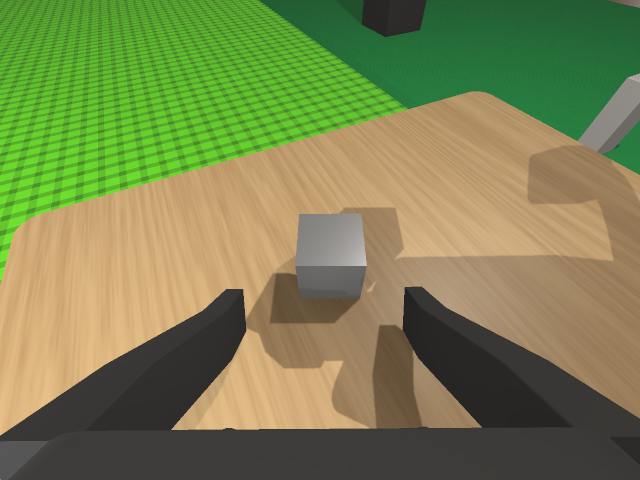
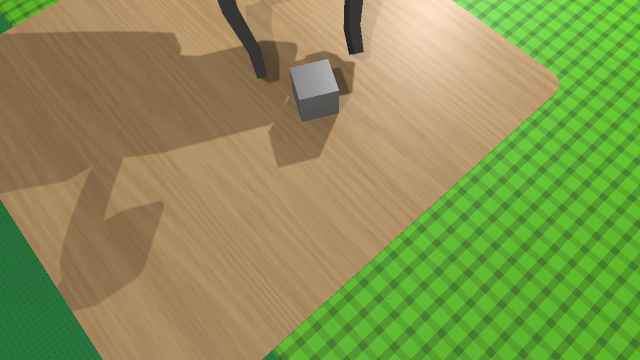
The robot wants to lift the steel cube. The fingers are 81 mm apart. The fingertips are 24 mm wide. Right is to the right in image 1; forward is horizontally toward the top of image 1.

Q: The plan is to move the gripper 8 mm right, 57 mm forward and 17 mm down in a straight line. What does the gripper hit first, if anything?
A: The table
